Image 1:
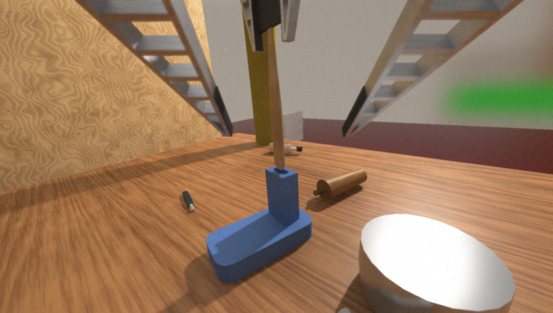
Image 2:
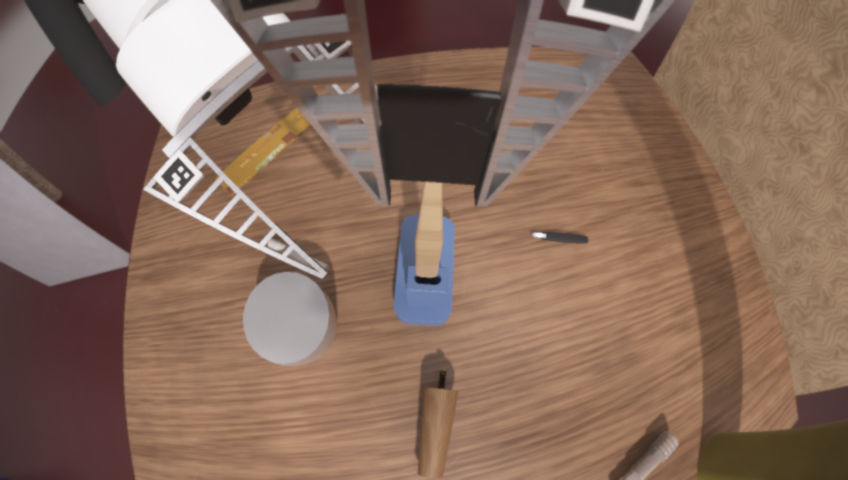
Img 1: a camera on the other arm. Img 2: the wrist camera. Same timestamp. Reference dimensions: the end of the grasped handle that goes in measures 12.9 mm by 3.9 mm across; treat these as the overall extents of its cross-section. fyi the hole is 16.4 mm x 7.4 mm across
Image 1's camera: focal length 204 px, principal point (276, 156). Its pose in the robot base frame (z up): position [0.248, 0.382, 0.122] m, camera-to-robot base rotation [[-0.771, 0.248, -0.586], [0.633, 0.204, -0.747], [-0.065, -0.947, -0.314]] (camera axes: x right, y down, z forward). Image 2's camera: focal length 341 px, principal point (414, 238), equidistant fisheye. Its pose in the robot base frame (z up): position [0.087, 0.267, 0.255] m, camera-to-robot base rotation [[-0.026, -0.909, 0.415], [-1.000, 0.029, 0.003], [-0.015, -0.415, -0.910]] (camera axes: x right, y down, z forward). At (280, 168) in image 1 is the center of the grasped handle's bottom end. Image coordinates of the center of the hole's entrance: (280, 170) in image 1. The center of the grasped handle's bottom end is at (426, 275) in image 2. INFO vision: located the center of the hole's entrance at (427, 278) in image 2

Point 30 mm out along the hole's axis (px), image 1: (278, 135)
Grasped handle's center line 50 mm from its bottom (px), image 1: (275, 105)
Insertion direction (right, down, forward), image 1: [0.07, 0.95, 0.31]
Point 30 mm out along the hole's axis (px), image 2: (428, 261)
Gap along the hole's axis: 2 mm
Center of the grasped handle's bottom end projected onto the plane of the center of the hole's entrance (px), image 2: (426, 276)
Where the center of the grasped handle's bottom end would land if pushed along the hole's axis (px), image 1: (280, 171)

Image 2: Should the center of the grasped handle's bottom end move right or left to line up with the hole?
Right

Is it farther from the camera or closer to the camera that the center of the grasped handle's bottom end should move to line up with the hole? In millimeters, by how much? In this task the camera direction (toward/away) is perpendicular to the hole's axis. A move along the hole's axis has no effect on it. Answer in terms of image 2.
Closer, 1 mm

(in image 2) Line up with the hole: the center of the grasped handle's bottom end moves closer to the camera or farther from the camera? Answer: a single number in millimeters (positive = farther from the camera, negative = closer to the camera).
-1

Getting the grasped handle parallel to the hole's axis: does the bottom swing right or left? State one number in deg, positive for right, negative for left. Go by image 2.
0
